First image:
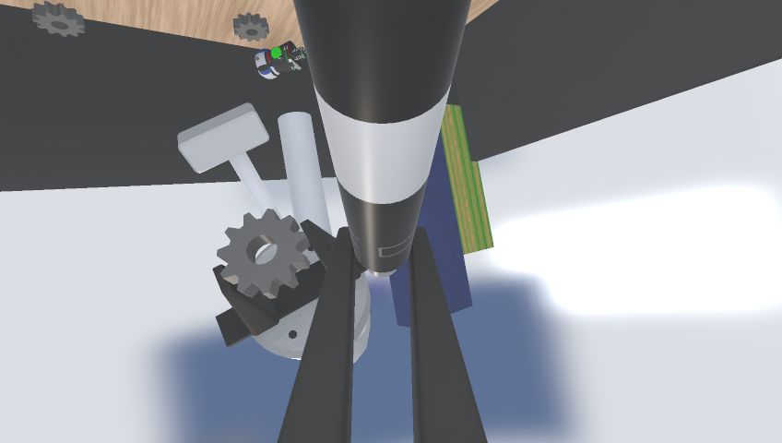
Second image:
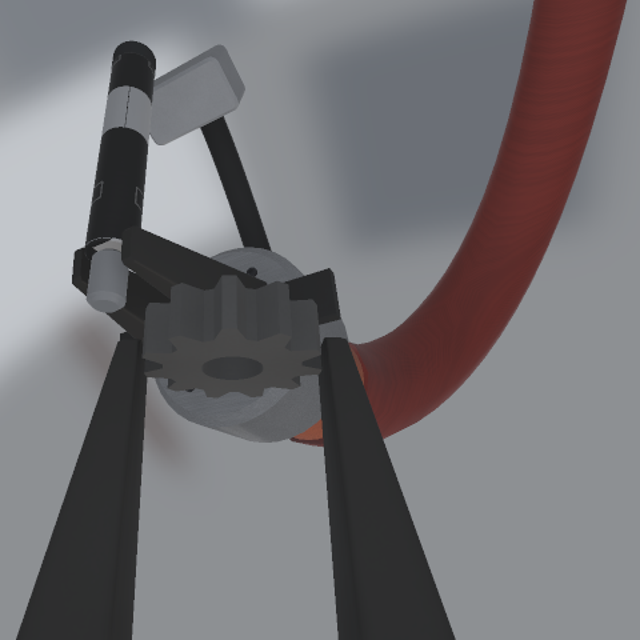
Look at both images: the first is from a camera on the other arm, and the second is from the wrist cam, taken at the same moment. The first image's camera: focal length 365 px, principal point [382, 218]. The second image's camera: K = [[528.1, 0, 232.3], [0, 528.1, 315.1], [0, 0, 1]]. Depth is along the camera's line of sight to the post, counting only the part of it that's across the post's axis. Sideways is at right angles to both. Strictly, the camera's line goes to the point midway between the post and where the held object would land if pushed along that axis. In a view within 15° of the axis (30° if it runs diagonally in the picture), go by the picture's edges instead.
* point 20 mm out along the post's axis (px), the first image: [382, 274]
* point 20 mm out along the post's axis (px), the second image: [98, 365]
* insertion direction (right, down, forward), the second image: [-0.01, -0.87, 0.49]
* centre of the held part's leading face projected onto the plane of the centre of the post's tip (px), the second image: [230, 229]
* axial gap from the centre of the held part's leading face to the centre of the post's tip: 26.4 mm
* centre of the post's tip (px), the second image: [105, 306]
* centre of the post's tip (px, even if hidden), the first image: [382, 261]
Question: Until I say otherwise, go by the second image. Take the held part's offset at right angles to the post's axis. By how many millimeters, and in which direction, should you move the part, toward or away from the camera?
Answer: 43.2 mm away from the camera
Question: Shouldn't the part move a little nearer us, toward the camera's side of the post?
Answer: No
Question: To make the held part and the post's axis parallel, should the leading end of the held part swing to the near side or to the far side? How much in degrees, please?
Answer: 1.6° to the far side
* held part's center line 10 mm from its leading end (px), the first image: [268, 256]
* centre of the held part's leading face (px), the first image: [261, 249]
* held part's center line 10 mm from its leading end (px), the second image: [232, 362]
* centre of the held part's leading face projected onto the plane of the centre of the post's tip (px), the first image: [239, 228]
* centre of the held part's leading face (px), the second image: [232, 321]
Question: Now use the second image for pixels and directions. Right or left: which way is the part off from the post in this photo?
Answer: It's off to the right.
